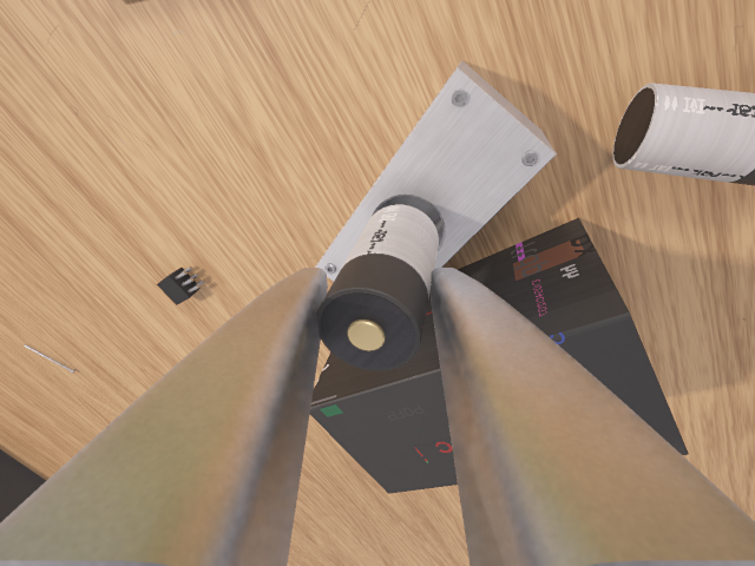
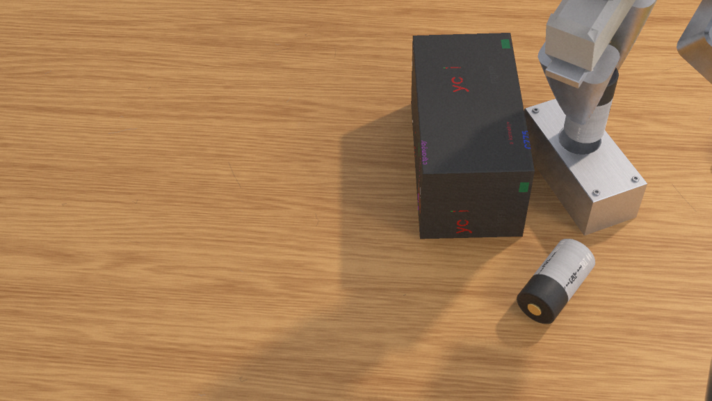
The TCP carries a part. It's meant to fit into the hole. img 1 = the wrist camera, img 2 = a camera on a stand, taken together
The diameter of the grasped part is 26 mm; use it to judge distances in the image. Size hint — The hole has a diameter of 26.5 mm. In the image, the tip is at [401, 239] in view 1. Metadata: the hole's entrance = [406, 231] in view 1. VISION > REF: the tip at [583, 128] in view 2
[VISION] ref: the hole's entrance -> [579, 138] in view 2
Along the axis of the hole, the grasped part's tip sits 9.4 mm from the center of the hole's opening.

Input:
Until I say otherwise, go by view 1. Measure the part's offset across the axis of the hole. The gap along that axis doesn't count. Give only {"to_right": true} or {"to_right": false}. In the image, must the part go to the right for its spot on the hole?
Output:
{"to_right": true}
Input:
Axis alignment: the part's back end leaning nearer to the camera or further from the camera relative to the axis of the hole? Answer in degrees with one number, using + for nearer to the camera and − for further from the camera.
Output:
0
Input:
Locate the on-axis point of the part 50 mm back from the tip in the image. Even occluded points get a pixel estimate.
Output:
[366, 333]
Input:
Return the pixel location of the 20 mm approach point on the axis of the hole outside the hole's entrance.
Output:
[397, 257]
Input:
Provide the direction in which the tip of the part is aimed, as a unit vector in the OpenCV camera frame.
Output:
[0.22, -0.55, 0.80]
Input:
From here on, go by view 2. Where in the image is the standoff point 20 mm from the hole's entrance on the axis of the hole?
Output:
[584, 117]
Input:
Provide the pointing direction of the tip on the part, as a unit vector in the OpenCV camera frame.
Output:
[0.03, 0.63, 0.77]
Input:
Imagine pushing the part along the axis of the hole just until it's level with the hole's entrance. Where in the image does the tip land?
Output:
[581, 138]
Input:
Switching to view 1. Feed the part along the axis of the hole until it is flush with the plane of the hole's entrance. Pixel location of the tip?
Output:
[405, 228]
